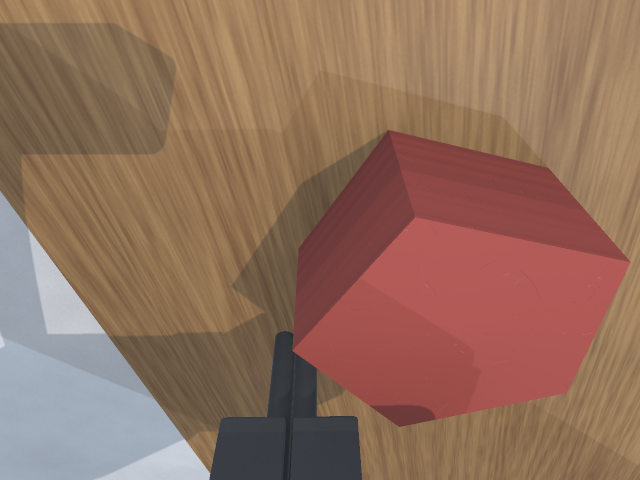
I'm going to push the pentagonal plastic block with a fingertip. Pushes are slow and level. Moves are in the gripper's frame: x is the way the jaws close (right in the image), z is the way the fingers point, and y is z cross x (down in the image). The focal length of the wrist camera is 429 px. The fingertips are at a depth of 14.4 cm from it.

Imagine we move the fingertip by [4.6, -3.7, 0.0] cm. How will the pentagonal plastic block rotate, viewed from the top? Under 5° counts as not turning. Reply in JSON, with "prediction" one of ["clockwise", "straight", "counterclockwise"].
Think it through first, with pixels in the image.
The push goes from [296, 342] to [452, 256].
In the image, it goes mostly right.
The center of mass is at [438, 285]. Projected to the push's height, it's at [433, 268].
The push's line passes through the center of mass.
Pushing right, through the center of mass, slides it with almost no turn.
Answer: {"prediction": "straight"}
